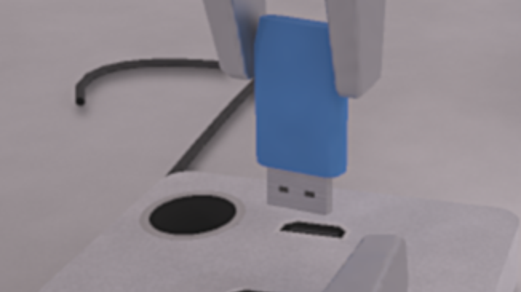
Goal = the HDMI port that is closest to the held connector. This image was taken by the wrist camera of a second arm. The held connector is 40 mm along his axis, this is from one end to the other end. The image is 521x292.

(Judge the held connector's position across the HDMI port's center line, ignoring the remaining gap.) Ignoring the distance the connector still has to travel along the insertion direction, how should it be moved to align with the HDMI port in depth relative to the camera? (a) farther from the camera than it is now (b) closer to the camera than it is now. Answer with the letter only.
a
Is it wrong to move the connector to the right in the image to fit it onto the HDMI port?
No
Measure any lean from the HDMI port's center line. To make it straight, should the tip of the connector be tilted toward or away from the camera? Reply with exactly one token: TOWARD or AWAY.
AWAY
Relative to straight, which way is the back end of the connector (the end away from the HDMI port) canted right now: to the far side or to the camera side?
Far side
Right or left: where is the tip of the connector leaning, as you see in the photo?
left
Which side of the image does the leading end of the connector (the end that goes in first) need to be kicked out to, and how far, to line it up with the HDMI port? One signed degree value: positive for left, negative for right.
-5°
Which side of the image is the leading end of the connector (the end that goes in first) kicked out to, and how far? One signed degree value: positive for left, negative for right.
5°
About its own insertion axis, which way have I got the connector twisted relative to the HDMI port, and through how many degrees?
Clockwise, through 7 degrees.
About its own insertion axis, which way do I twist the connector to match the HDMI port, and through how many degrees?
Counterclockwise, through 7 degrees.
